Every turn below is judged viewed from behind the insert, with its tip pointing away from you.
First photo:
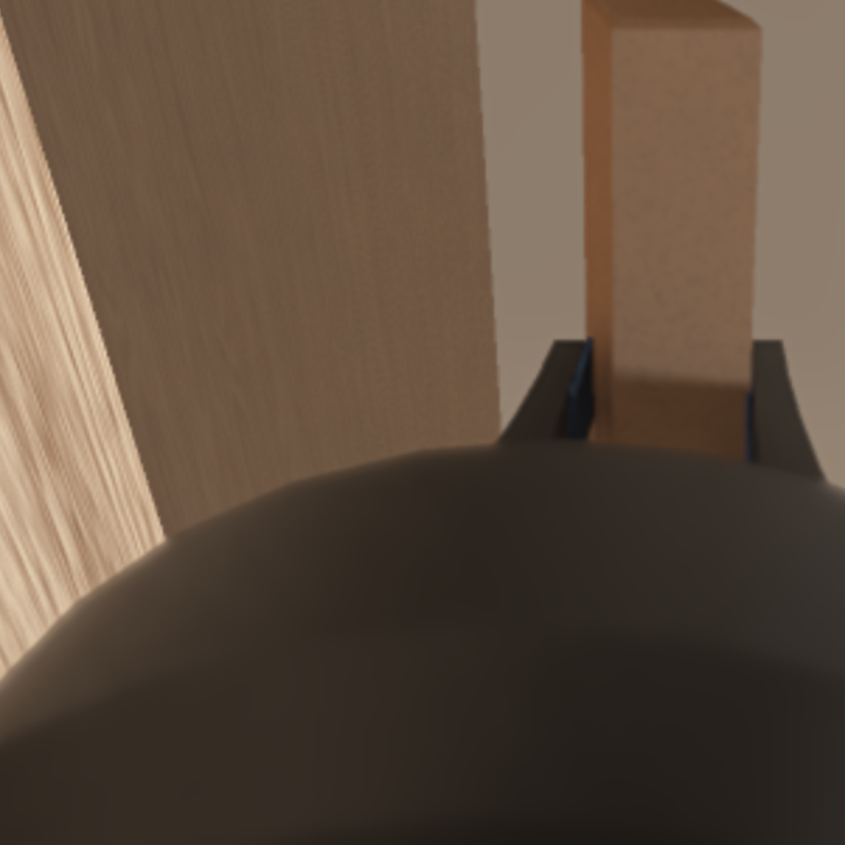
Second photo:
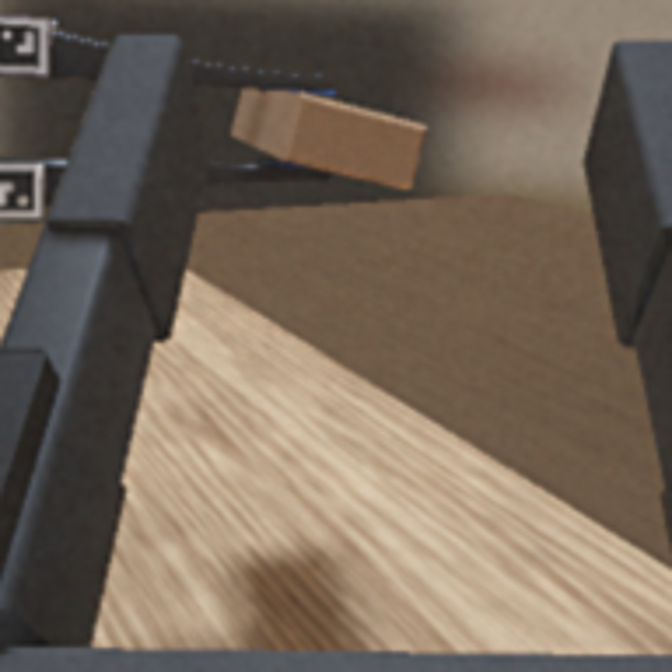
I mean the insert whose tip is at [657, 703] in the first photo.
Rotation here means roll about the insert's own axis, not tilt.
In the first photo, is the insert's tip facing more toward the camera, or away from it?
away
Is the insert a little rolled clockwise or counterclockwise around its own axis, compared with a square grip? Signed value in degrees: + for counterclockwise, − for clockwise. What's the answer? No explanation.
12.0
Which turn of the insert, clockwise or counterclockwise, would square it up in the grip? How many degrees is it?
clockwise, 12.0°
